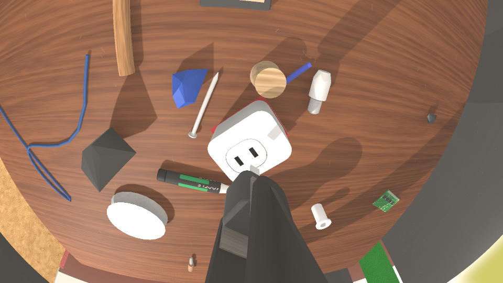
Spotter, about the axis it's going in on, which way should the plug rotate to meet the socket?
Clockwise
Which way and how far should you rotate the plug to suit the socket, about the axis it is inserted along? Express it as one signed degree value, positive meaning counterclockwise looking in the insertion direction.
-21°
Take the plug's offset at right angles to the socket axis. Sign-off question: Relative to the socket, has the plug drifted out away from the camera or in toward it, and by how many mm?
Out away from the camera, 2.6 mm
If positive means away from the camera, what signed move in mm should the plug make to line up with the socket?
-2.6 mm
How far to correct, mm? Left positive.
2.1 mm
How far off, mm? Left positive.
-2.1 mm
